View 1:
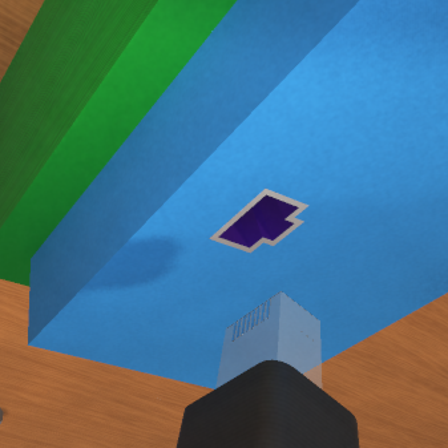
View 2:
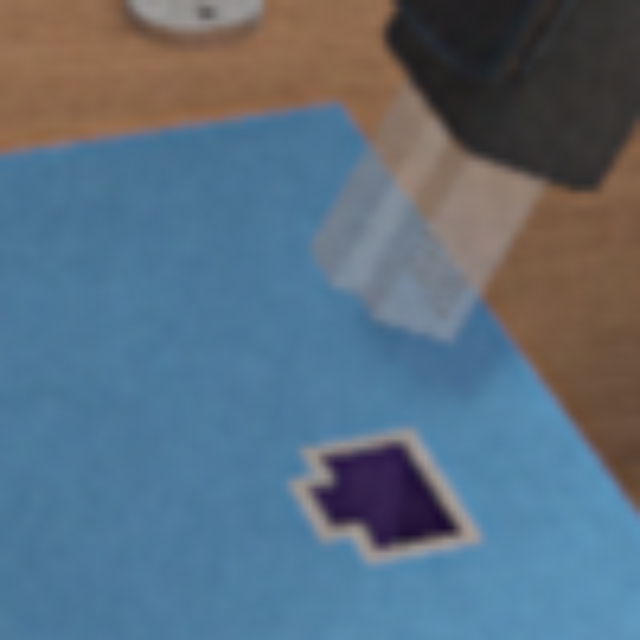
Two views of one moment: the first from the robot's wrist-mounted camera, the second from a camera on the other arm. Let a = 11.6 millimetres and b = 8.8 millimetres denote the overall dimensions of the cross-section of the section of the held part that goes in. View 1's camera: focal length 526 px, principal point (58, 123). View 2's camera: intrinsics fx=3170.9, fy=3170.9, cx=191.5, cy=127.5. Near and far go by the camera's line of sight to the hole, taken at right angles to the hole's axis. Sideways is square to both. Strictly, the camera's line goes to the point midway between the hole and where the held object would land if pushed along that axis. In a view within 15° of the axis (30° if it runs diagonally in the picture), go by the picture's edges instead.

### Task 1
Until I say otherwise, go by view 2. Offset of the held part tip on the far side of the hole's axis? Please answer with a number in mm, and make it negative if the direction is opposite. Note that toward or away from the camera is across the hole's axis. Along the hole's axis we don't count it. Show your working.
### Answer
View 2: tip at (383, 288), hole at (390, 494)
View 1: tip at (270, 323), hole at (257, 222)
Let g be the gap along the axis, d the offset away from view 2's camera, and s the offset to the right in view 2
s ≈ -1.6 mm
In view 2 it looks 14.6 mm out along the axis: 0.79 g + 0.61 d = 14.6
In view 1 it looks -3.2 mm across the axis (right is positive): -0.97 d - 0.23 s = -3.2
Solving: g = 15.6 mm, d = 3.7 mm
Answer: 3.7
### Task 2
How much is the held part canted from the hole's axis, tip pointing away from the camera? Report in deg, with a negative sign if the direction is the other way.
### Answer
-11
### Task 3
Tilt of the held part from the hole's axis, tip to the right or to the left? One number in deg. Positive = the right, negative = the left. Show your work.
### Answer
Tip at (383, 288)
10 mm back along its center line: (450, 173)
If it were straight, that would be at (390, 169)
The difference has a component of 59.7 px to the right
At about 14.31 px/mm, that's 59.7 / 14.31 = 4.2 mm
Its rear end leans asin(4.2 / 10) = 25° that way, so its tip points to the left
Answer: -25
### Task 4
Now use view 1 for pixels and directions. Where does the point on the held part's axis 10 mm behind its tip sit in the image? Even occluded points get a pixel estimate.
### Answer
(266, 380)
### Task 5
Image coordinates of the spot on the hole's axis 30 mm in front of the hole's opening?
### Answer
(331, 421)
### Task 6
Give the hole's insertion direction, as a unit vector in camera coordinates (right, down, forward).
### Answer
[-0.01, -0.65, 0.76]
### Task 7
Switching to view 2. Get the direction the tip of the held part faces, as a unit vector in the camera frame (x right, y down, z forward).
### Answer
[-0.45, 0.82, 0.34]
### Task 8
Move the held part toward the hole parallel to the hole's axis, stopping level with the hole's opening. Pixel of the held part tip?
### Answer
(371, 463)
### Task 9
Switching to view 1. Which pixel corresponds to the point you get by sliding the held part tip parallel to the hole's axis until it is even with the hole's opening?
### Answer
(241, 235)
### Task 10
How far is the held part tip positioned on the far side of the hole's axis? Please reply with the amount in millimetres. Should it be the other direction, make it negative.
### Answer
2.4
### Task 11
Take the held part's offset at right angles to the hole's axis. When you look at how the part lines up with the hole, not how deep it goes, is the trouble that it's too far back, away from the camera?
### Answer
Yes
